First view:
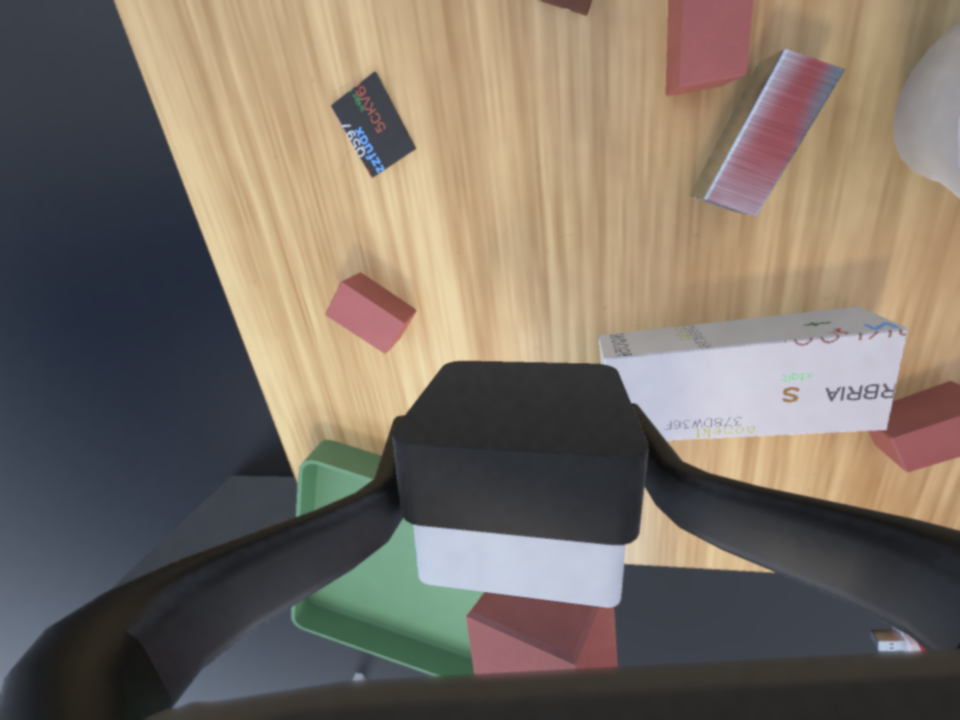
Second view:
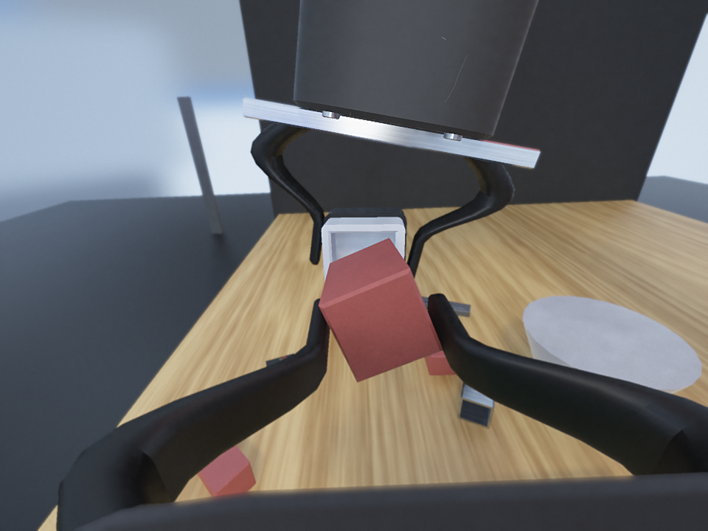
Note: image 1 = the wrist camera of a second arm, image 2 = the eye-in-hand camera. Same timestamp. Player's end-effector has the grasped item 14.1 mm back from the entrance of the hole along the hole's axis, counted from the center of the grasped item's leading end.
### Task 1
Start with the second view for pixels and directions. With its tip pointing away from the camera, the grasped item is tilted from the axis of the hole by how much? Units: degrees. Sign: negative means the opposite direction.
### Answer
6

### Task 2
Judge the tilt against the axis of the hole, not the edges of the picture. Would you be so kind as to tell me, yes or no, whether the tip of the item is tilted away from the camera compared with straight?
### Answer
Yes

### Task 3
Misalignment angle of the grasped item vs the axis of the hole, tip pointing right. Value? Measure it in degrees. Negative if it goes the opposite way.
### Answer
-5

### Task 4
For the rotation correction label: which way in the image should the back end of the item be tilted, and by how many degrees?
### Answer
Left, 5°

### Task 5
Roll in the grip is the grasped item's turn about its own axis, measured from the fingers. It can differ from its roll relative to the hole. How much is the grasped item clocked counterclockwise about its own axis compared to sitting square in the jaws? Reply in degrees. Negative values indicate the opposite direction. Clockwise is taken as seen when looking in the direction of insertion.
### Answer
21

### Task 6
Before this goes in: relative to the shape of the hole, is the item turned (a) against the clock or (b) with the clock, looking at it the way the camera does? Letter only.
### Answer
a

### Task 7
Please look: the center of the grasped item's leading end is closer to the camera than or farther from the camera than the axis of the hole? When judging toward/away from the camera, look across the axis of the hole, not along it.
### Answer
Closer

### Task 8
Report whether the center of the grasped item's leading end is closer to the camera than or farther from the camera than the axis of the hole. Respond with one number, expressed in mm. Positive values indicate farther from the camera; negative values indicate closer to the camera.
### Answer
-1
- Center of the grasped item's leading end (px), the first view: (541, 592)
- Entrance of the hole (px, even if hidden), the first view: (521, 523)
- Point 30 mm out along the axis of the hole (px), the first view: (522, 650)
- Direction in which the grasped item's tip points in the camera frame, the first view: [-0.12, -0.97, -0.20]
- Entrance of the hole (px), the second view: (363, 264)
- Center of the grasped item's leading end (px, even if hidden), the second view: (371, 278)
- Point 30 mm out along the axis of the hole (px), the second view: (356, 303)
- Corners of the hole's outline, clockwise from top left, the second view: (330, 233), (395, 233), (394, 293), (333, 292)
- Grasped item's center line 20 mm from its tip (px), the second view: (376, 302)
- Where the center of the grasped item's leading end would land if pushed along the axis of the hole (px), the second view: (372, 262)
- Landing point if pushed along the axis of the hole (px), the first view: (542, 527)

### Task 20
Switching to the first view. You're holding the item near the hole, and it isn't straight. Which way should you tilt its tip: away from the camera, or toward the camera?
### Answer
toward

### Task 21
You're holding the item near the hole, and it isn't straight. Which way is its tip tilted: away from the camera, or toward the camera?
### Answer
away

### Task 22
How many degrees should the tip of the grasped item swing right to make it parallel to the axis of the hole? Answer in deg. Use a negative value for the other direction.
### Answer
5

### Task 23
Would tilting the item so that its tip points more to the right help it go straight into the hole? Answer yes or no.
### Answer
yes
